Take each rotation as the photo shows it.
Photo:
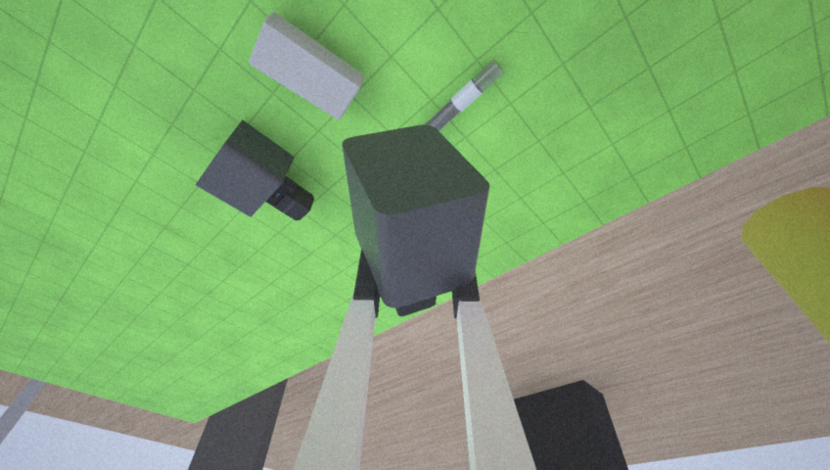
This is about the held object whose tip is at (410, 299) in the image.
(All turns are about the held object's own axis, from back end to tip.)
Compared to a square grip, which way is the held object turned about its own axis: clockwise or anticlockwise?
anticlockwise
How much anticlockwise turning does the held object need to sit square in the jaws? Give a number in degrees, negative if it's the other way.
-22
